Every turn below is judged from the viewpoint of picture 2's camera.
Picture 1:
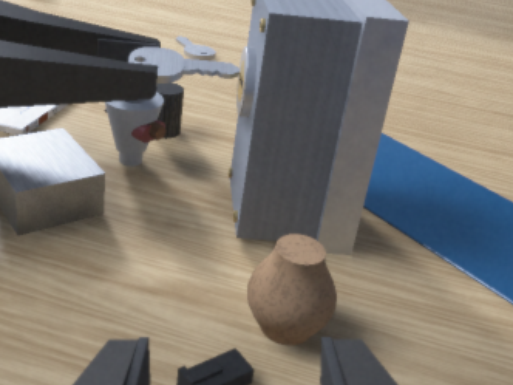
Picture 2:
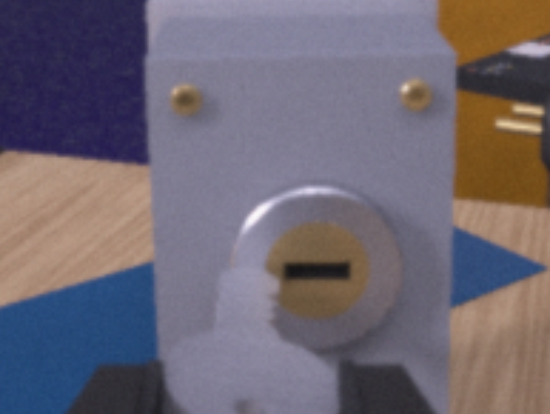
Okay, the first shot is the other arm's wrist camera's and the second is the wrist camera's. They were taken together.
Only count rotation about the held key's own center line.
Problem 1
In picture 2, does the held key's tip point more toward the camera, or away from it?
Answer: away
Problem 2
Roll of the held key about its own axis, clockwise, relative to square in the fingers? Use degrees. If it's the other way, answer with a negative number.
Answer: 9.0
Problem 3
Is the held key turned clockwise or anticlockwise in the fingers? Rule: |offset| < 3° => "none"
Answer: clockwise
